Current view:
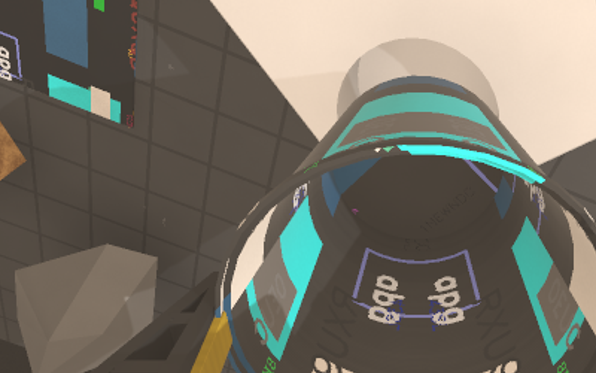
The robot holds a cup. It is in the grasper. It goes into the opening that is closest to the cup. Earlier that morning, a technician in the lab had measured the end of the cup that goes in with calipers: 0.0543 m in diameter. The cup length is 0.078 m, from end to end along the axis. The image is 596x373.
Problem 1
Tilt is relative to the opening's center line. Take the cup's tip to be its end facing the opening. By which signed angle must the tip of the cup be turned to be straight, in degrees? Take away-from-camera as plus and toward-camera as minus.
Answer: -7°

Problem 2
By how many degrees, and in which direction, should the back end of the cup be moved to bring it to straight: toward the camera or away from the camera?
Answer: 7°, away from the camera

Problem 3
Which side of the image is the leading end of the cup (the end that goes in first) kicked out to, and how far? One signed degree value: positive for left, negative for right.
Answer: 8°

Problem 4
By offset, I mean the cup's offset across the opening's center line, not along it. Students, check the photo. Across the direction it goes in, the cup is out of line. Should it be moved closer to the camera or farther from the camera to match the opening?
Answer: Farther

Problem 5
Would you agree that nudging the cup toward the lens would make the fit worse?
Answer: Yes

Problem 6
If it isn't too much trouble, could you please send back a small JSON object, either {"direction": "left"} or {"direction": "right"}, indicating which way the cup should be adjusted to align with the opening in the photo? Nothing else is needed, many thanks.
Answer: {"direction": "left"}
